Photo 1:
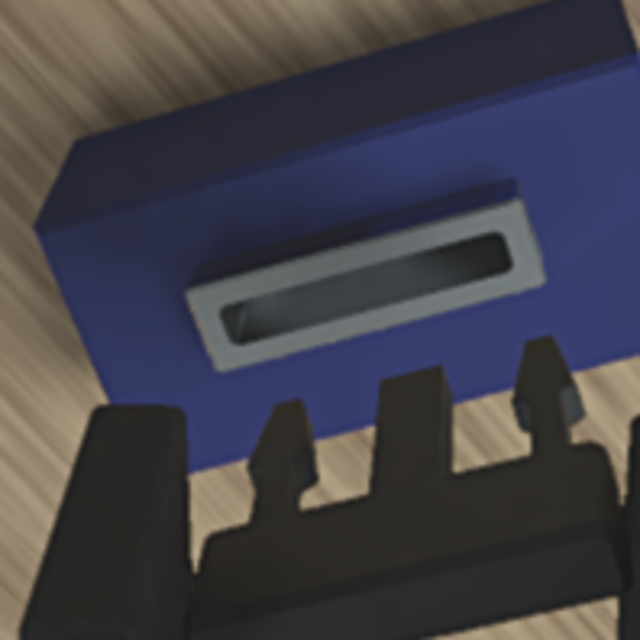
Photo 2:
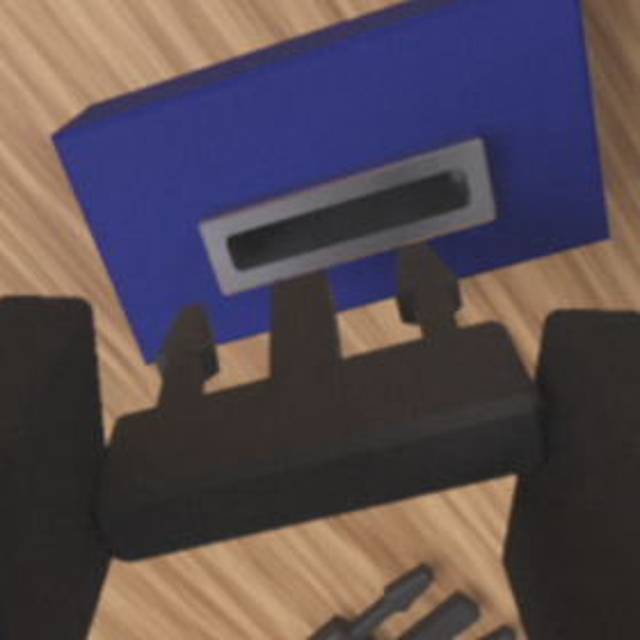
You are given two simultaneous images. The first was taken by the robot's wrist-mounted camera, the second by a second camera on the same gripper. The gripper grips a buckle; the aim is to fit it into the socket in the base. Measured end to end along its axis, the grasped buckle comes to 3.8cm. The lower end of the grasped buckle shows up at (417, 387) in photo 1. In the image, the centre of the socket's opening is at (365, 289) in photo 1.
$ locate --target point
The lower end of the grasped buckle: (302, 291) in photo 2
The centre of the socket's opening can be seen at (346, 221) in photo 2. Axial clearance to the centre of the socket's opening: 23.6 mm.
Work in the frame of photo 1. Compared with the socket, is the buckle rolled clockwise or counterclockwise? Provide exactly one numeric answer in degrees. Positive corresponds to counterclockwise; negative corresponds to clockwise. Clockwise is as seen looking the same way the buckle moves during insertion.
-1
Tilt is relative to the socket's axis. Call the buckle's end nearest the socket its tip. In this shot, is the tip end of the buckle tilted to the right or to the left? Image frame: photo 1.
It's tilted to the right.
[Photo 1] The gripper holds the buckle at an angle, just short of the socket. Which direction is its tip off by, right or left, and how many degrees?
Right, 2 degrees
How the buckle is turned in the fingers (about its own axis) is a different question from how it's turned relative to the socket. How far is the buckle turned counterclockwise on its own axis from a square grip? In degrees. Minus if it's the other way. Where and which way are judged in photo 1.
+17
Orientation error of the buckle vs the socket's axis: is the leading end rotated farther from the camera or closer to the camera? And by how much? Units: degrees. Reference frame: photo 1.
farther, 3 degrees
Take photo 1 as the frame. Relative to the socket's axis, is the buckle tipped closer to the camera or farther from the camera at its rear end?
closer
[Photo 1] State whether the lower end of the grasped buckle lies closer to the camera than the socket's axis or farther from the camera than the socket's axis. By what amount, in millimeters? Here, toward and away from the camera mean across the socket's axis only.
closer, 1.6 mm
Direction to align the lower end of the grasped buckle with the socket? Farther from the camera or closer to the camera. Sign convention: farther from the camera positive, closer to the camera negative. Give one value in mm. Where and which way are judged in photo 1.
+1.6
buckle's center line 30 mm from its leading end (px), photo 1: (407, 556)
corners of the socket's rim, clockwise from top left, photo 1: (215, 307), (502, 228), (516, 271), (231, 348)
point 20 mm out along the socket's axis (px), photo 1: (359, 380)
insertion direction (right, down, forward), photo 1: [0.02, -0.35, 0.93]
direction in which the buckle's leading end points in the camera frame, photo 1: [0.05, -0.30, 0.95]
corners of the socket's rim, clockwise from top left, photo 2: (223, 236), (464, 165), (472, 205), (235, 273)
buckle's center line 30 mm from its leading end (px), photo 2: (311, 434)
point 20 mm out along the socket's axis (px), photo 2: (353, 270)
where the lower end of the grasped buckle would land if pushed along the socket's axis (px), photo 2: (302, 230)
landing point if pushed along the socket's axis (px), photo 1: (417, 278)
